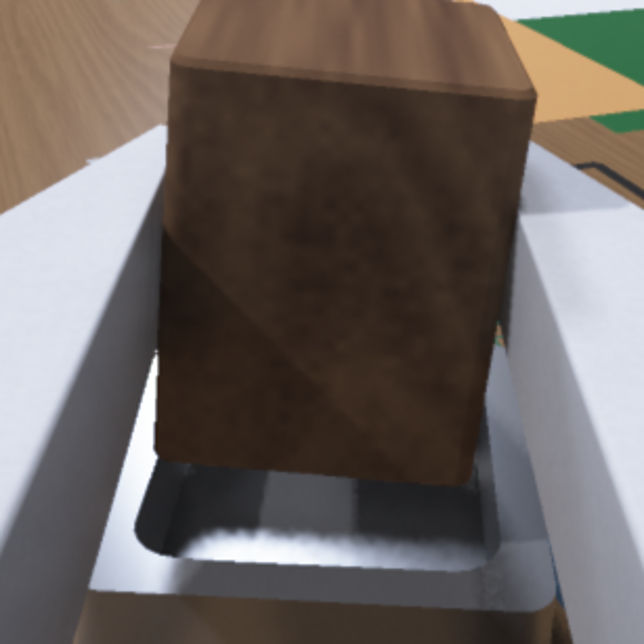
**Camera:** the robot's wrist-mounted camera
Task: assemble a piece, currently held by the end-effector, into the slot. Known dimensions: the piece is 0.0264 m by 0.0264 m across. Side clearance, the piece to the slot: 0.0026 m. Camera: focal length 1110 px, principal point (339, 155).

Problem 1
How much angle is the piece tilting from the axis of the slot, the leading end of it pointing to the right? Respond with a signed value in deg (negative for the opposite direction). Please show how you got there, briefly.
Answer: Leading end at (316, 387)
30 mm back along its center line: (349, 77)
If it were straight, that would be at (316, 76)
The difference has a component of 32.8 px to the right
At about 12.17 px/mm, that's 32.8 / 12.17 = 2.7 mm
Its upper end leans asin(2.7 / 30) = 5° that way, so its leading end points to the left
Final answer: -5
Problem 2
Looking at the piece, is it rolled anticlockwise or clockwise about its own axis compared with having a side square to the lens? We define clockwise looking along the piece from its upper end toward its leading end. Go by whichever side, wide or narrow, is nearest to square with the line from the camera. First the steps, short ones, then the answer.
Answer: Across its leading end, its midline runs from (178, 374) to (452, 399)
Square to the camera, that would run from (179, 372) to (452, 402)
So it's rolled about 2° anticlockwise
Final answer: Anticlockwise
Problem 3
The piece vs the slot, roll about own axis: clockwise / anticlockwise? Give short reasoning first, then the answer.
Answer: Across its leading end, its midline runs from (178, 374) to (452, 399)
Matched to the slot, that would run from (179, 371) to (452, 403)
So it's rolled about 3° anticlockwise
Final answer: Anticlockwise
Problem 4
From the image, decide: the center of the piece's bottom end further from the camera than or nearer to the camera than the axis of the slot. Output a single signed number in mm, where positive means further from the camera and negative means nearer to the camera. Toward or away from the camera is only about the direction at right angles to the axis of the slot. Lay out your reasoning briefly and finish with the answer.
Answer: Leading end at (316, 387), slot at (325, 447)
Gap along the axis ≈ 7.4 mm
Pushed straight in, it lands at (315, 453)
Its miss has a component of 6.6 px nearer to the camera
Scale that way ≈ 6.5 px/mm
Offset = 6.6 / 6.5 = 1.0 mm
Final answer: -1.0
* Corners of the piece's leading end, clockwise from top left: (196, 306), (441, 329), (465, 488), (156, 461)
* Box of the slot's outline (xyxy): [123, 352, 504, 573]
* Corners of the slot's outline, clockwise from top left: (192, 352), (481, 364), (504, 573), (123, 555)
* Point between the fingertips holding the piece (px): (335, 180)
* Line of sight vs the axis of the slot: 54°
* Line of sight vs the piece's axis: 57°
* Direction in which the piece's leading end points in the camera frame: [-0.10, 0.92, 0.37]
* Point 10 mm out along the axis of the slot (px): (326, 356)
